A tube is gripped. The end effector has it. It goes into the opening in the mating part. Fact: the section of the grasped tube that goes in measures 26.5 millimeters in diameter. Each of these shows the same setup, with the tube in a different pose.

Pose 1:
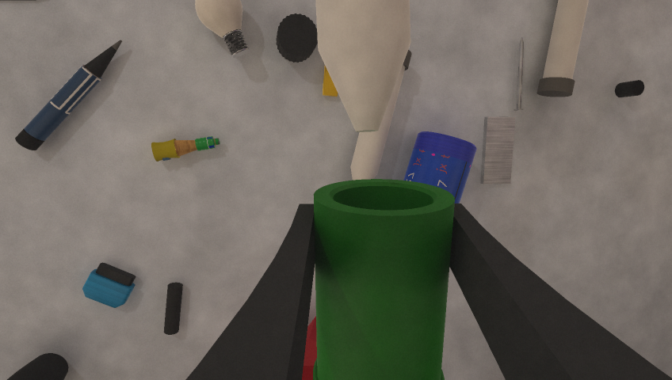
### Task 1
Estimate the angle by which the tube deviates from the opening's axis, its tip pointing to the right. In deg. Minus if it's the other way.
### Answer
3
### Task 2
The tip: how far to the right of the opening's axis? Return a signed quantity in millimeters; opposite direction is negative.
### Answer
-5.0
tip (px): (367, 131)

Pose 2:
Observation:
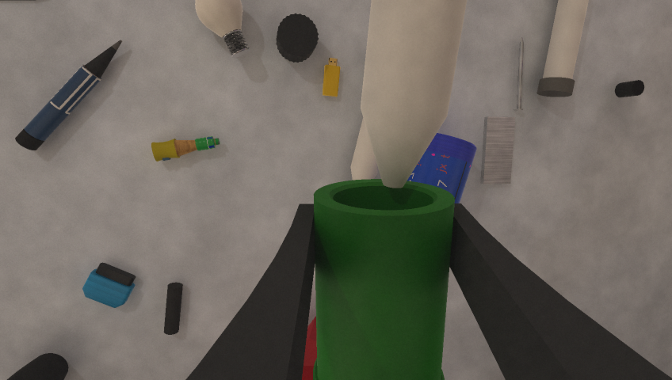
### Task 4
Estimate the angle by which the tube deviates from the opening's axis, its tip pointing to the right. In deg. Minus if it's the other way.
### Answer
-5
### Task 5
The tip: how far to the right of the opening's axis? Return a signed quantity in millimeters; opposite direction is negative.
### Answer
3.2
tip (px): (393, 185)

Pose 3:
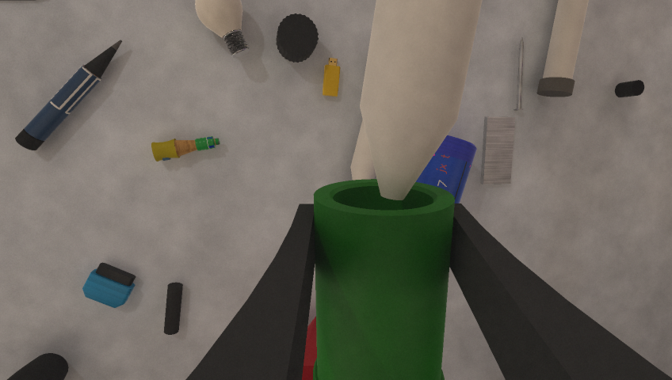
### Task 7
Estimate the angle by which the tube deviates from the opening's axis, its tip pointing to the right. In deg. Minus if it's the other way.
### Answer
-8
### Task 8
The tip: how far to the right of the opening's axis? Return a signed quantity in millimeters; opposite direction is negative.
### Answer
2.8
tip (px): (392, 197)

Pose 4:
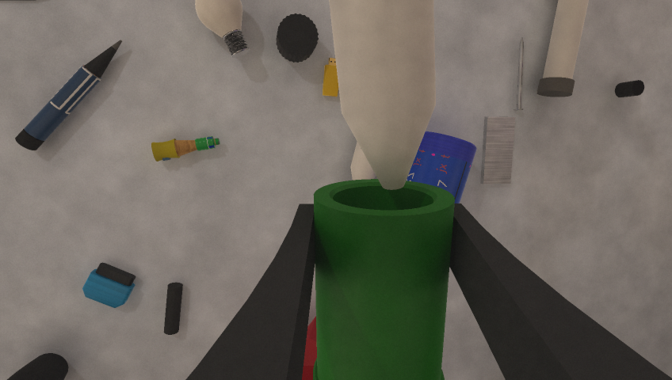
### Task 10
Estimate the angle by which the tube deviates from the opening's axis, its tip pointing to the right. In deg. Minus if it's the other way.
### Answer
6
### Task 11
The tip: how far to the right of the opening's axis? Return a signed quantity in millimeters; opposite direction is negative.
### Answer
3.1
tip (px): (393, 185)

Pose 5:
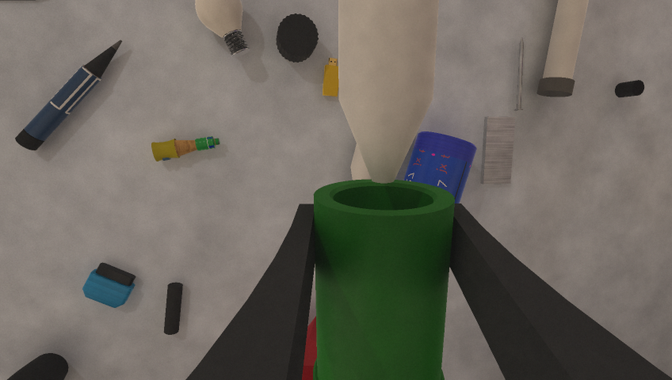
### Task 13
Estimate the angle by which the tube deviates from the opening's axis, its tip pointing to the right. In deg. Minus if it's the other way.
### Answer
0
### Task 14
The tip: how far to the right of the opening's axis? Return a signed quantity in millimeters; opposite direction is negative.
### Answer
0.0
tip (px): (382, 180)

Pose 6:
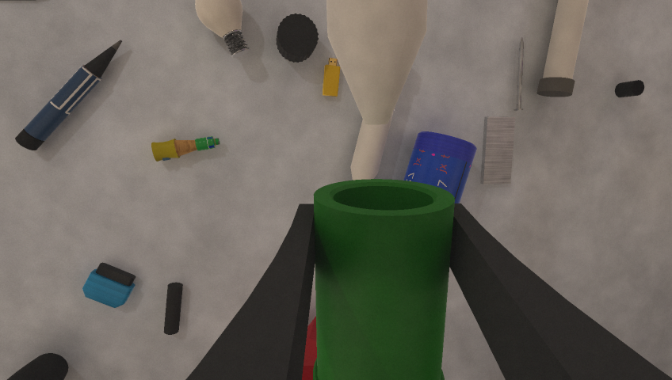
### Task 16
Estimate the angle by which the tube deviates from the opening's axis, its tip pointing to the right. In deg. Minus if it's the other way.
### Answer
1
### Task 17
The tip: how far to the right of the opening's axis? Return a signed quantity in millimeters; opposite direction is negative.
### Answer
-2.3
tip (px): (376, 123)

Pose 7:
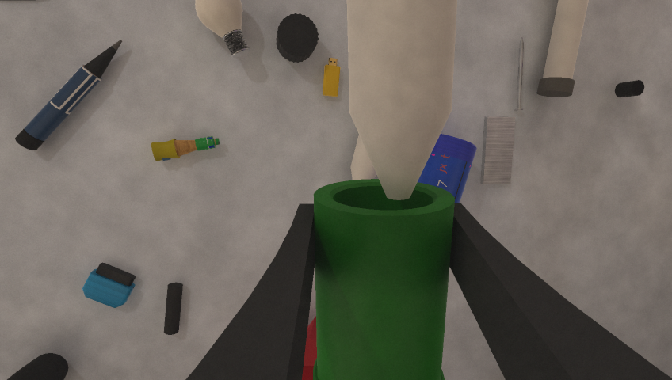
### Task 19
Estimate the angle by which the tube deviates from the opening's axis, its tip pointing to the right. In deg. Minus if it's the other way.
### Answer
1
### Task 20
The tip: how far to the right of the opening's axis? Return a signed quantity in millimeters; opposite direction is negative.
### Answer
4.6
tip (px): (398, 196)

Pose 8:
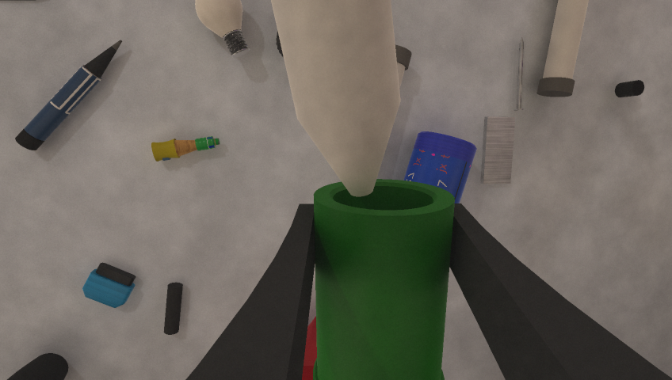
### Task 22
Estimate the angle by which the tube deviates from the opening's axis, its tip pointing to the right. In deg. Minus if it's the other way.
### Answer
8
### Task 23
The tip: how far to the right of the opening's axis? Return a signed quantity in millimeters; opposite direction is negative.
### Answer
-6.1
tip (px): (361, 191)
